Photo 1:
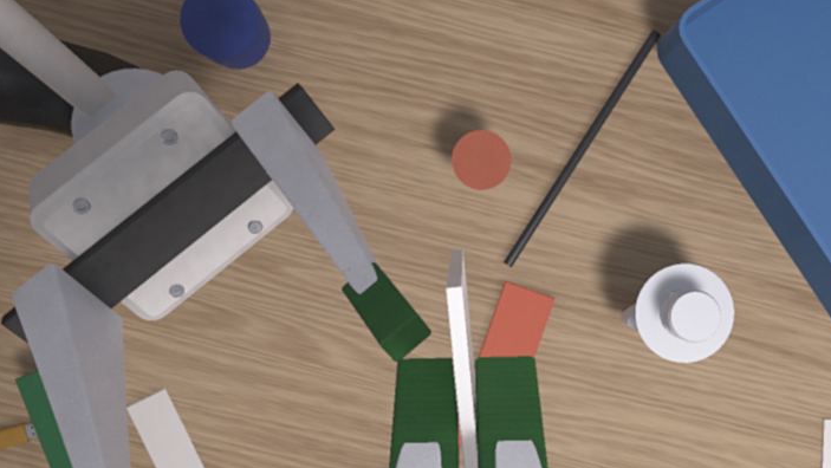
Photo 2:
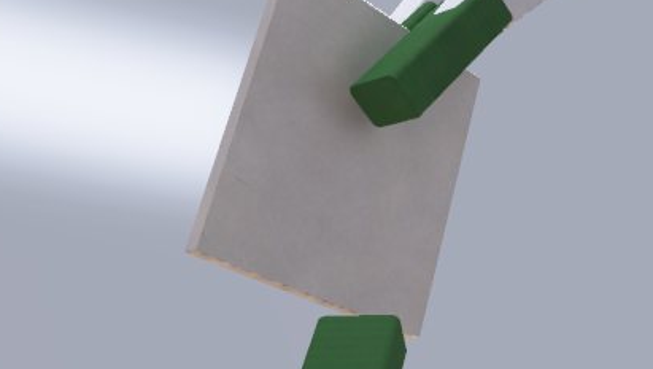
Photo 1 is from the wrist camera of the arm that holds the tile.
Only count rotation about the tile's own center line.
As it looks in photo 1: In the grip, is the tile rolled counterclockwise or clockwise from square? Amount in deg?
4.3° counterclockwise
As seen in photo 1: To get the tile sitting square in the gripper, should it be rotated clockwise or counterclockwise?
Clockwise
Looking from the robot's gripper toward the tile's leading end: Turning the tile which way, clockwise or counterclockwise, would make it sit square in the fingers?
Clockwise
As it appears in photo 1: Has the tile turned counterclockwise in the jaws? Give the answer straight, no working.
Yes
